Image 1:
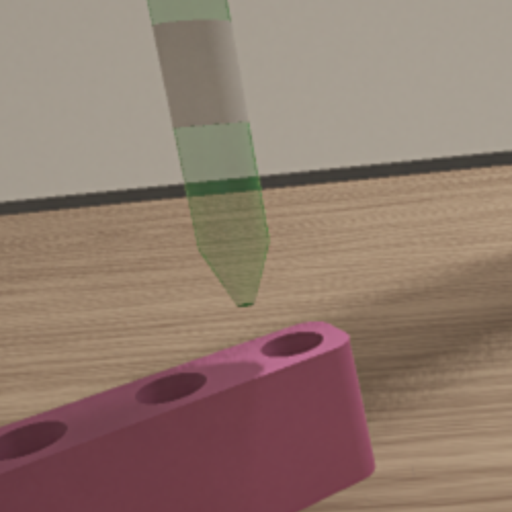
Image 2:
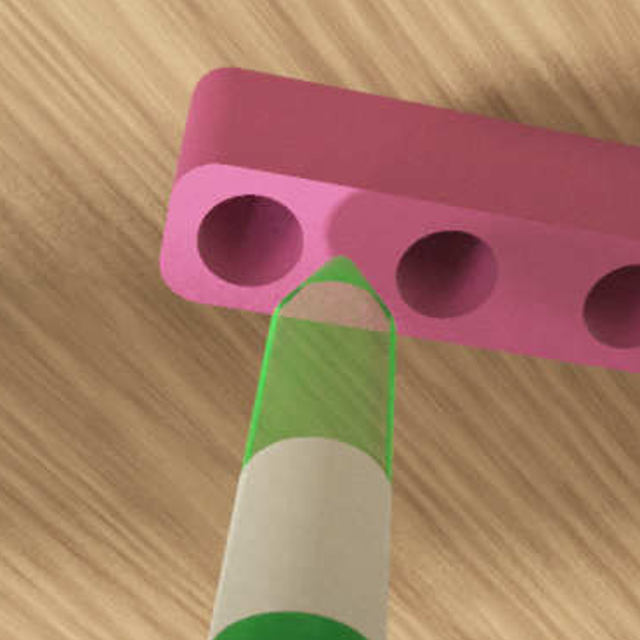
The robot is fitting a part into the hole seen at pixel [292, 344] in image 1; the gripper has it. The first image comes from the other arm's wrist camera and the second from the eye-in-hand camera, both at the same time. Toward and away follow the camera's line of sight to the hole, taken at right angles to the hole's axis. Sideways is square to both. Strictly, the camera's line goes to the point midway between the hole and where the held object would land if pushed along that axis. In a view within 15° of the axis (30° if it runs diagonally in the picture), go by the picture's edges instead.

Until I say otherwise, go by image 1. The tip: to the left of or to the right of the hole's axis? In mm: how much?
11.7 mm left
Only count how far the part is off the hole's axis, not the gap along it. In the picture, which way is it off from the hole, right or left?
left
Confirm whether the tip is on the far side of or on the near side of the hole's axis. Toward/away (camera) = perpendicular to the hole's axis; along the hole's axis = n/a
Near side
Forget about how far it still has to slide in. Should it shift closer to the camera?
No
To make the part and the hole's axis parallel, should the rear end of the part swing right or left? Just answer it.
Left
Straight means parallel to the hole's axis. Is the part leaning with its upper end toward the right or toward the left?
Its upper end is leaning toward the right.
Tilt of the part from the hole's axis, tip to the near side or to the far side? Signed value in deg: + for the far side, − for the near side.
-6
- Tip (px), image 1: (245, 305)
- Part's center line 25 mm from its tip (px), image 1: (231, 229)
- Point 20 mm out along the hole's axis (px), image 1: (279, 292)
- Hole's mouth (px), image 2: (250, 241)
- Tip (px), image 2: (340, 267)
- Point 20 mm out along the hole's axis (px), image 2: (247, 293)
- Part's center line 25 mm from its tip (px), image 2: (331, 351)
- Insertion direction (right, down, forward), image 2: [-0.07, -0.44, 0.89]
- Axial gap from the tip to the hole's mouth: 23.1 mm
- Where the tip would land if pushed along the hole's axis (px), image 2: (335, 209)
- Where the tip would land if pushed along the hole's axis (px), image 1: (262, 368)
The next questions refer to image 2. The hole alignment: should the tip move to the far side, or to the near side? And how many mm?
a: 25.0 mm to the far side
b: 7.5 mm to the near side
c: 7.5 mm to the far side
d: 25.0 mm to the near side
c
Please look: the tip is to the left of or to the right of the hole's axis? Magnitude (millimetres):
18.0 mm right
